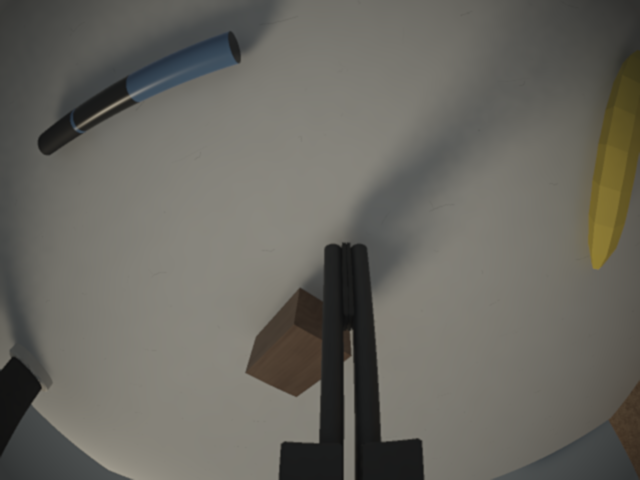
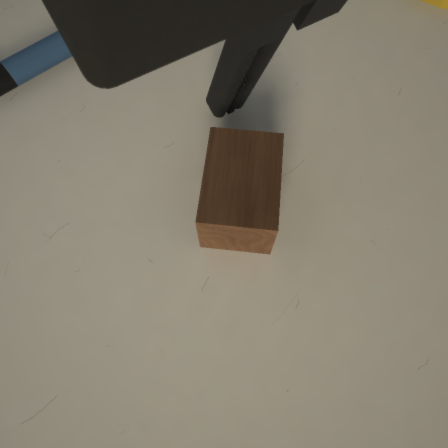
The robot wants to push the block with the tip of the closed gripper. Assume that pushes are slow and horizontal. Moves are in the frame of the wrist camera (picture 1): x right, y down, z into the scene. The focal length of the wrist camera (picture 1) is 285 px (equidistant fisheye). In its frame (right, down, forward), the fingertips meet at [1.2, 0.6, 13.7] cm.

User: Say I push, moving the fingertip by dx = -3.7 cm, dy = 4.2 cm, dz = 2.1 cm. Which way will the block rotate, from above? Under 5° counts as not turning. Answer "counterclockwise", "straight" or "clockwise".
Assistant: counterclockwise

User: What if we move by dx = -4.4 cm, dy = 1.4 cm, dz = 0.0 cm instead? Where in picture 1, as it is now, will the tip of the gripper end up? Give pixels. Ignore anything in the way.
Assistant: [255, 281]
